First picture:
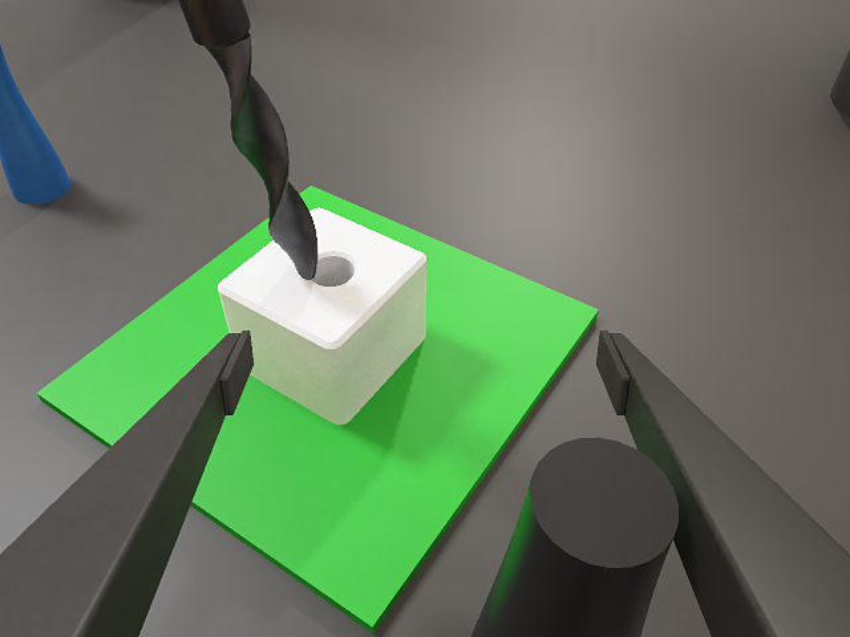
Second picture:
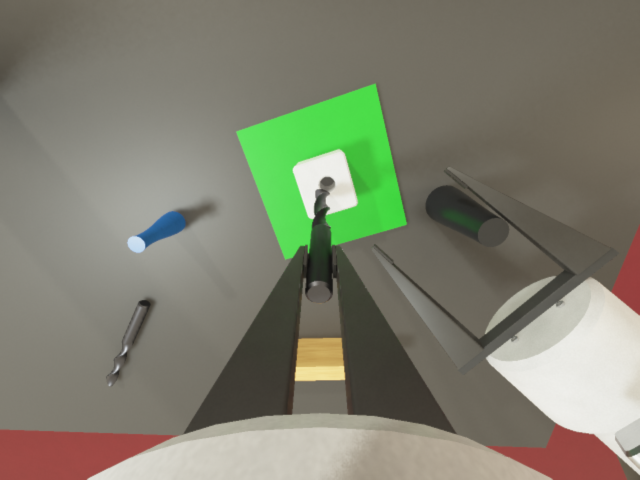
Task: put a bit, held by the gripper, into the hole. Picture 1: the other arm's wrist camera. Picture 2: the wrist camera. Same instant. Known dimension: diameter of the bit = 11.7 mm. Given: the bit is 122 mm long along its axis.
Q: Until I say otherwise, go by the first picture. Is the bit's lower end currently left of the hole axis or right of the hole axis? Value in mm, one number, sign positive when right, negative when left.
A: -7

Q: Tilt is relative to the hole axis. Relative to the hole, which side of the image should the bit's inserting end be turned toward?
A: Left

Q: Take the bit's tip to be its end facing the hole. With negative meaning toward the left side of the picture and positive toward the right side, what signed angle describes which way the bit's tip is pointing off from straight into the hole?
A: +7.9°

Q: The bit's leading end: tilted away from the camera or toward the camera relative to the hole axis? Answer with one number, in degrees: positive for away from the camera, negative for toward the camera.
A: 3.9

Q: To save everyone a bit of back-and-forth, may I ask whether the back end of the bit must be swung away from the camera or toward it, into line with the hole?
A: Away
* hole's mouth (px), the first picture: (331,268)
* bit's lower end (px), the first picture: (305,265)
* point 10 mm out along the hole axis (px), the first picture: (328,239)
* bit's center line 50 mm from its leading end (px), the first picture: (249,109)
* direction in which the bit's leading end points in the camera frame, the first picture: [0.12, 0.62, 0.77]
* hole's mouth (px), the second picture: (327,184)
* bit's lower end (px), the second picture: (322,192)
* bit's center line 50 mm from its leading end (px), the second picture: (321,219)
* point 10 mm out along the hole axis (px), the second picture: (327,187)
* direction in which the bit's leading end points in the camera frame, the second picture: [0.02, -0.48, 0.88]
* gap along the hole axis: 1 mm
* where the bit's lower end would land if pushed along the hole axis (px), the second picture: (322,192)
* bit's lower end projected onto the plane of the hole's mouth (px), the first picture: (305,269)

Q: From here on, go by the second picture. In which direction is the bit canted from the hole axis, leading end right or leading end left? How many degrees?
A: right, 0.4°
